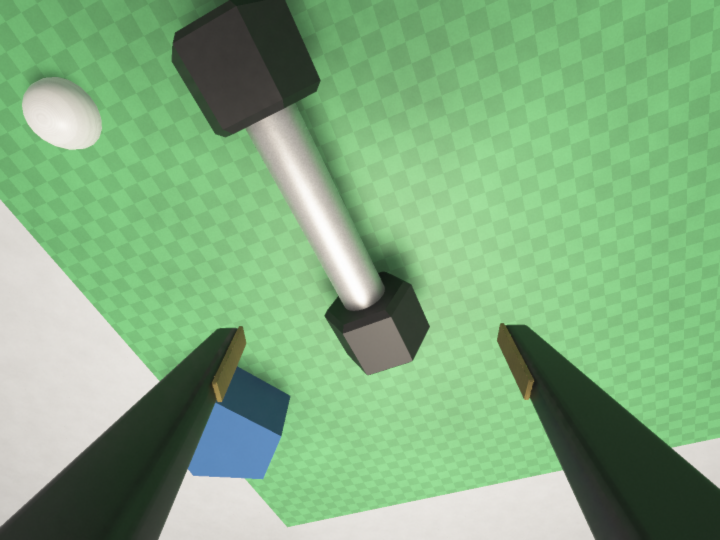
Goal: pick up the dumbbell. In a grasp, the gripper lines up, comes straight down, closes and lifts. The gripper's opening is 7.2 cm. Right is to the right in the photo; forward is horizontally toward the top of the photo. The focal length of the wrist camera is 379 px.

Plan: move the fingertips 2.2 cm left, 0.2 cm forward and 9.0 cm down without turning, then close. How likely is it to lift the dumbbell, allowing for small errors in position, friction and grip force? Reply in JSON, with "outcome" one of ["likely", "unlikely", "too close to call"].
{"outcome": "too close to call"}

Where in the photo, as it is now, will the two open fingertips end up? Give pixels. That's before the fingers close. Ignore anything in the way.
(250, 215) and (396, 212)

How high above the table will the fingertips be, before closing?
2.0 cm

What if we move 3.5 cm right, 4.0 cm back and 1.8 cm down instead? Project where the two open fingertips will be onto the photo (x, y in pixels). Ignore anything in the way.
(365, 390) and (558, 388)

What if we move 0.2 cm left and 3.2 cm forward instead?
(217, 231) and (511, 226)

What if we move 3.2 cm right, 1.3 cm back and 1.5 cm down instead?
(358, 337) and (573, 335)

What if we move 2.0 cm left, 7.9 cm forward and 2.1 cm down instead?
(136, 12) and (443, 2)

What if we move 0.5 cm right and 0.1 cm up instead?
(260, 336) and (515, 333)

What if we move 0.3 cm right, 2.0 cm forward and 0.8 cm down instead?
(252, 258) and (511, 254)

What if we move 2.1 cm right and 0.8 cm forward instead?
(316, 312) and (580, 309)
